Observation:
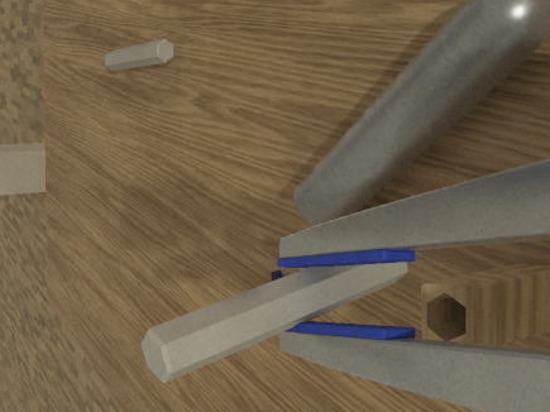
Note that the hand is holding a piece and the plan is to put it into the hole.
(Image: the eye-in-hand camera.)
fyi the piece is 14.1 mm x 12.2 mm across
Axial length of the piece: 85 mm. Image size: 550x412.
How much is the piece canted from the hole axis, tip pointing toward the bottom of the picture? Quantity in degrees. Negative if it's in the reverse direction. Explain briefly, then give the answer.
Tip at [391, 260]
50 mm back along its center line: [264, 312]
If it were straight, that would be at [257, 283]
The difference has a component of 29.3 px toward the bottom of the picture
At about 3.76 px/mm, that's 29.3 / 3.76 = 7.8 mm
Its tail end leans asin(7.8 / 50) = 9° that way, so its tip points toward the top of the picture
Answer: -9

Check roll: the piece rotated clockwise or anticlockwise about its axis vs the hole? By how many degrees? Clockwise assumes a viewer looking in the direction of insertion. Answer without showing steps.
6° anticlockwise

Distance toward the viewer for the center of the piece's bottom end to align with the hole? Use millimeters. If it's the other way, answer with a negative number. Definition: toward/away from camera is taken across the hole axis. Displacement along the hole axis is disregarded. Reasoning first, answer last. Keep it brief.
Tip at [391, 260], hole at [445, 317]
Gap along the axis ≈ 7.1 mm
Pushed straight in, it lands at [407, 257]
Its miss has a component of 22.6 px away from the viewer
Scale that way ≈ 2.82 px/mm
Offset = 22.6 / 2.82 = 8.0 mm
Answer: 8.0

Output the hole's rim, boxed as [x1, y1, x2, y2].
[426, 293, 466, 341]

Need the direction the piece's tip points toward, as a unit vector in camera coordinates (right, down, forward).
[0.85, -0.30, 0.43]

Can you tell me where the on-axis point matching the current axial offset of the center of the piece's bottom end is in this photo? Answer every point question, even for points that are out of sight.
[429, 321]

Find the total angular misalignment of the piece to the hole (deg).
9
